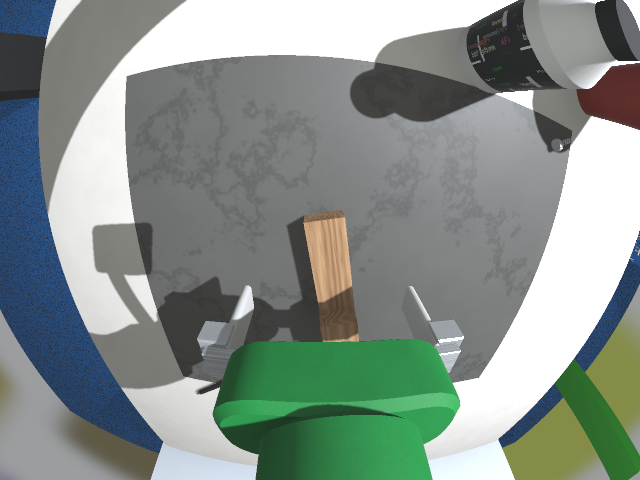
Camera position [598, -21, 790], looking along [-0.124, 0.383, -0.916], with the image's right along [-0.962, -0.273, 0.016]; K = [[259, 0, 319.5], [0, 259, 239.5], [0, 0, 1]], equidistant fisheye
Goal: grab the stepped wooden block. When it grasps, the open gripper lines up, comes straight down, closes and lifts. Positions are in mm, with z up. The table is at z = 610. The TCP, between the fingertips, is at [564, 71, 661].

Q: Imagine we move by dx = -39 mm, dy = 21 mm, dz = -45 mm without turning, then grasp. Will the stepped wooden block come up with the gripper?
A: Yes

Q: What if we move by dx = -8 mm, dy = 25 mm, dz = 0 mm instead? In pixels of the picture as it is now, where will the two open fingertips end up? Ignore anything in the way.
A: [259, 328] and [398, 327]

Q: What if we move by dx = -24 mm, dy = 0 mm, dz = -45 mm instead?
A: [294, 271] and [412, 270]

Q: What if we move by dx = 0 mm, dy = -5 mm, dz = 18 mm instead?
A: [248, 309] and [415, 309]

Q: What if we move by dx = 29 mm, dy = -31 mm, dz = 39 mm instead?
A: [185, 279] and [399, 283]
